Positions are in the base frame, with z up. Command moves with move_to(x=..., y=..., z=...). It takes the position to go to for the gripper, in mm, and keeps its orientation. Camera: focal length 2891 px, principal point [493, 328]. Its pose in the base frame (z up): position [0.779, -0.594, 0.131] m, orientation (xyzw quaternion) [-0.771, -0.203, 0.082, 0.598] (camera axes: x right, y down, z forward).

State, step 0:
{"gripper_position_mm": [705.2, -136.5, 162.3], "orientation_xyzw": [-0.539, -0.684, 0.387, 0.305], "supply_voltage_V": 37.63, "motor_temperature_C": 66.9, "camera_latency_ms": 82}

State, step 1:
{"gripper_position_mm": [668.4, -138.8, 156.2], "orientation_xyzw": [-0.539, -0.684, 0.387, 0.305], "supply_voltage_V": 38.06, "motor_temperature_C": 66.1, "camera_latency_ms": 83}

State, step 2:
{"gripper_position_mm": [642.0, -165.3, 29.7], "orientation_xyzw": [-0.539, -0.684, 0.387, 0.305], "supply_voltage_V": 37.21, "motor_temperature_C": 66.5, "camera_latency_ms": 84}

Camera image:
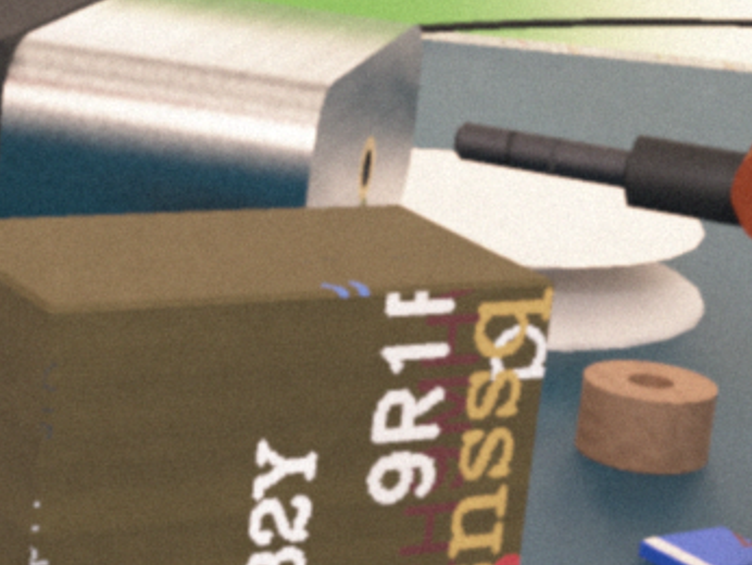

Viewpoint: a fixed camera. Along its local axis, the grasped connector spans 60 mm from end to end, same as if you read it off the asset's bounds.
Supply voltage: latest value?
37.21 V

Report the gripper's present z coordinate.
29.7 mm

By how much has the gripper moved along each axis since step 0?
[-63.2, -28.8, -132.6]

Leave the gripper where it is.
move_to(x=642.0, y=-165.3, z=29.7)
